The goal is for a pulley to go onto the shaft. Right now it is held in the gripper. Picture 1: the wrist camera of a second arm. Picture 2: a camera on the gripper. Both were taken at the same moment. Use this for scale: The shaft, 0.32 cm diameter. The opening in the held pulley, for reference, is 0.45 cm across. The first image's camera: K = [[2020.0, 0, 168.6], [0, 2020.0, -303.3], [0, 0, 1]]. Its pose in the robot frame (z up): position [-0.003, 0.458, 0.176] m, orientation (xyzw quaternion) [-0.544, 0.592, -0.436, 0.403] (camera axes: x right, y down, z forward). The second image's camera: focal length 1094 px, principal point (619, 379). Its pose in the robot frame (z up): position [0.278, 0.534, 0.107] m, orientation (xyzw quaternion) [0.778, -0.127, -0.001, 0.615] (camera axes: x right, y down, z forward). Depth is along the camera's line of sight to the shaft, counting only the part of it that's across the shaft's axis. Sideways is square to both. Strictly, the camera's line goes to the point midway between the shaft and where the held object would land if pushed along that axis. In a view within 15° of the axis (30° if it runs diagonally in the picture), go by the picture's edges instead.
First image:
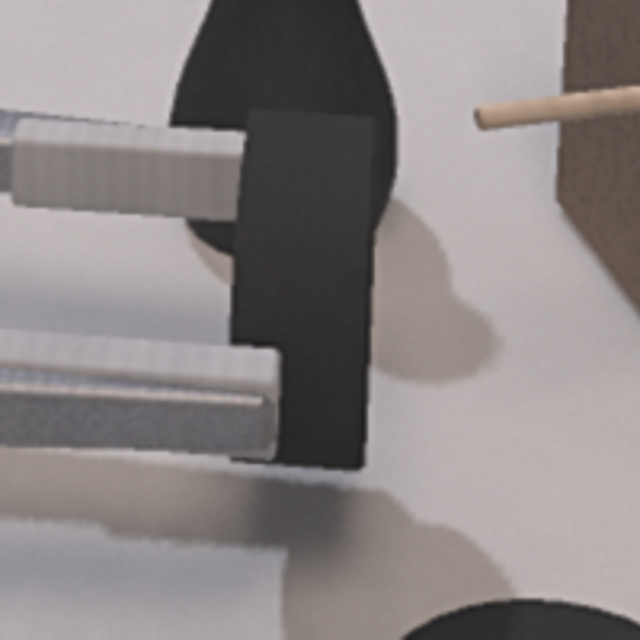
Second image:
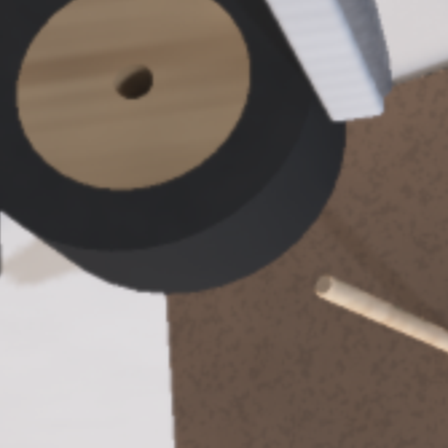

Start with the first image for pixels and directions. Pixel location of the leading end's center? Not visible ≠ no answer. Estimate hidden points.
(373, 291)
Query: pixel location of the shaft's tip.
(477, 118)
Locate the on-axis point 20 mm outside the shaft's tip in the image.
(323, 136)
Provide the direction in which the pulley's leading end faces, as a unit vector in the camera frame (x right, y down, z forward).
[0.99, 0.04, -0.11]
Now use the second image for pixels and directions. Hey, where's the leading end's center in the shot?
(187, 143)
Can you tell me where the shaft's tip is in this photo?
(323, 285)
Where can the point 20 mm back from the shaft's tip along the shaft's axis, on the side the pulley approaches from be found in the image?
(225, 241)
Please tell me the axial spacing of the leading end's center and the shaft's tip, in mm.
15.8 mm
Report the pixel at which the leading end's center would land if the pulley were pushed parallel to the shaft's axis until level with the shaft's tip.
(264, 186)
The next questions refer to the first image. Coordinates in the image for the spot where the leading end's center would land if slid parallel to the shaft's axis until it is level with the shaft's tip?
(495, 274)
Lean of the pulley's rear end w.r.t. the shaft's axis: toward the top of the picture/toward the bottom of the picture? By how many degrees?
up, 11°
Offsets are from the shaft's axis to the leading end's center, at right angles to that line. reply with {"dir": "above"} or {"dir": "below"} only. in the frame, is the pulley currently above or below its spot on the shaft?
{"dir": "below"}
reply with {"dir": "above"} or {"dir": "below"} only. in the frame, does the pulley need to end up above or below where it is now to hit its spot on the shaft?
{"dir": "above"}
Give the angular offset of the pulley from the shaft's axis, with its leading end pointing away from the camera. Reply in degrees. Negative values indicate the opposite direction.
-16
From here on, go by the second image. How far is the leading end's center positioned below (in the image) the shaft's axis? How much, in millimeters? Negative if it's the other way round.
-8.7
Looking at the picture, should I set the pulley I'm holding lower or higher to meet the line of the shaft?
lower
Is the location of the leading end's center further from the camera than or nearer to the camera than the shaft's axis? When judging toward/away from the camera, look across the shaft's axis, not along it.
further
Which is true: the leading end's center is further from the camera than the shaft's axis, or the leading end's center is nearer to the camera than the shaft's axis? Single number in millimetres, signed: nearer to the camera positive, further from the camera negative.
-16.9
